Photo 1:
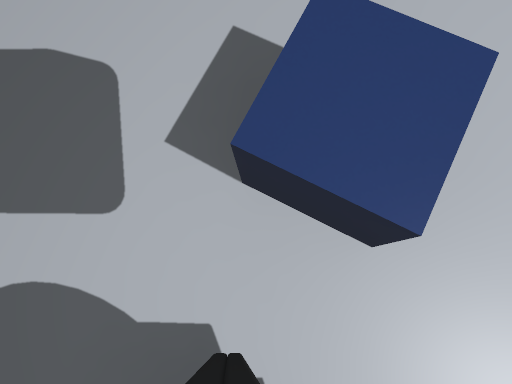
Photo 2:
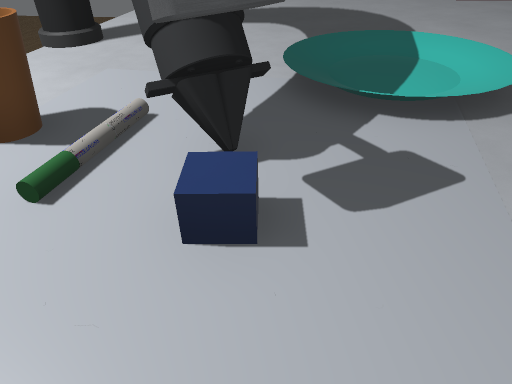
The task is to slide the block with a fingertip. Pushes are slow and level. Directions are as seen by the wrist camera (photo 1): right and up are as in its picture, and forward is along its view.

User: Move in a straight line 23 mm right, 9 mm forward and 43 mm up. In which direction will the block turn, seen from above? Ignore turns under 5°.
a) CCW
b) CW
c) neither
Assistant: c
